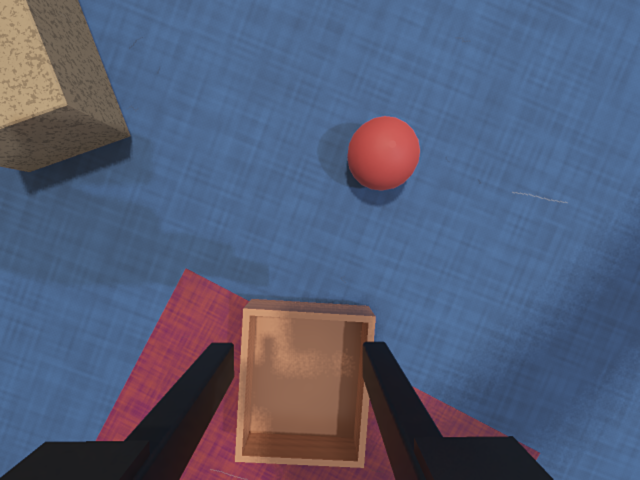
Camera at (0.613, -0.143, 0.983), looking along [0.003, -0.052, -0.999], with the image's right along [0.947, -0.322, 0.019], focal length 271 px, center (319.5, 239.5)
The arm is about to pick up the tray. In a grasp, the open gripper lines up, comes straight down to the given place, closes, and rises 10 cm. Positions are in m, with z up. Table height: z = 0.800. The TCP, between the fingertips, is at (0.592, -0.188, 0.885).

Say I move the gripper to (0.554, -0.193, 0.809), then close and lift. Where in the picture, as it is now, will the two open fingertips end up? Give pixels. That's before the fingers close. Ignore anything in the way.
(217, 328) and (290, 328)

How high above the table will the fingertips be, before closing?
0.009 m

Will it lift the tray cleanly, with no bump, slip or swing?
Yes

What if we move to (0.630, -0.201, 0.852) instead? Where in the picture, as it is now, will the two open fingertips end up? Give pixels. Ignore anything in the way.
(338, 327) and (433, 326)

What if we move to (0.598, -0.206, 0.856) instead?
(277, 361) and (375, 360)
